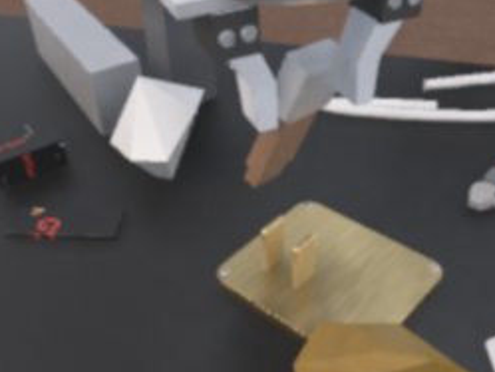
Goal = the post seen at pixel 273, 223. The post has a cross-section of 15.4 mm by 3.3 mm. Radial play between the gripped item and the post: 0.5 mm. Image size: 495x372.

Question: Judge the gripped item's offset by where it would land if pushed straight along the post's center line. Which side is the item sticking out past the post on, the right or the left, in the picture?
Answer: left
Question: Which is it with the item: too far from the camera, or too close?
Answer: Too far from the camera, 4.6 mm.
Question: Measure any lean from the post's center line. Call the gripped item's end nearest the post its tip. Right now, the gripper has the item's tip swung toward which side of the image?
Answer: Left
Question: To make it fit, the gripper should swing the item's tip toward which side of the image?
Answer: Right
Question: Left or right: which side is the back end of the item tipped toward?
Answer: Right
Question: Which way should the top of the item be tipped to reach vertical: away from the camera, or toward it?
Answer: away
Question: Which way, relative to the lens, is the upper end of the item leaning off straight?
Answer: Toward the lens
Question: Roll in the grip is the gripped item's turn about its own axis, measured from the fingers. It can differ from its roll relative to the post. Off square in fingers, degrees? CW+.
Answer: -25°
